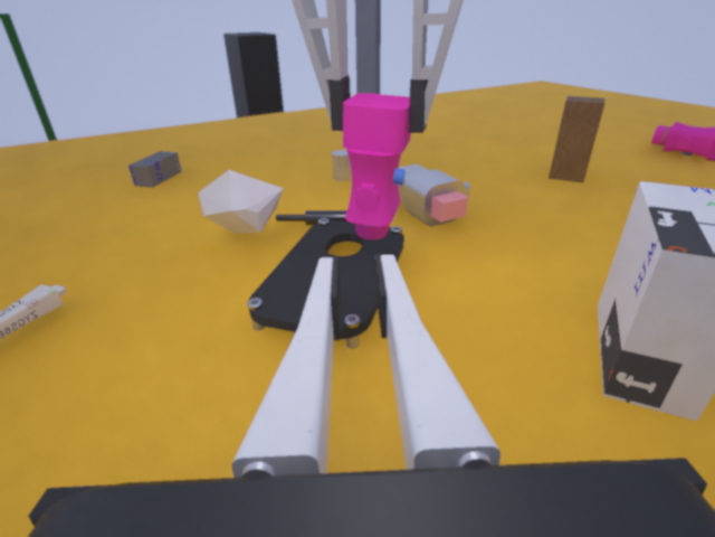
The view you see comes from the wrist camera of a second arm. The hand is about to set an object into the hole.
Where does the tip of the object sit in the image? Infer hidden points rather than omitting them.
(372, 229)
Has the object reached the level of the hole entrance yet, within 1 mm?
No
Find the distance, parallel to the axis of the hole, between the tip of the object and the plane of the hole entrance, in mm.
10.8 mm
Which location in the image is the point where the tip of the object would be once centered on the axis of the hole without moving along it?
(344, 224)
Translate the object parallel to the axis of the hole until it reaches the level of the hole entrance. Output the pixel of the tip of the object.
(372, 249)
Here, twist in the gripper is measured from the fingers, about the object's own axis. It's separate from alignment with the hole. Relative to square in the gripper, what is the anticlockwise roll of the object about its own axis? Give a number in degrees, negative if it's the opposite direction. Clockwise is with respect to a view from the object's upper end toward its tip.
0
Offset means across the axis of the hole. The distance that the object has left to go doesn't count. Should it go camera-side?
No.
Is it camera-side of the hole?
Yes.
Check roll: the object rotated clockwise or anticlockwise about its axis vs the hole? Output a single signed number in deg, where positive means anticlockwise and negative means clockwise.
+2
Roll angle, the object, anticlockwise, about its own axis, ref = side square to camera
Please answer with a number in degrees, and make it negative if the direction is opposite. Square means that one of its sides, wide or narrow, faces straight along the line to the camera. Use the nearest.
-12
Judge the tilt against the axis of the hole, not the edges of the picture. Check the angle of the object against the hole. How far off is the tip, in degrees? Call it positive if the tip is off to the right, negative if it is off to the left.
-3°
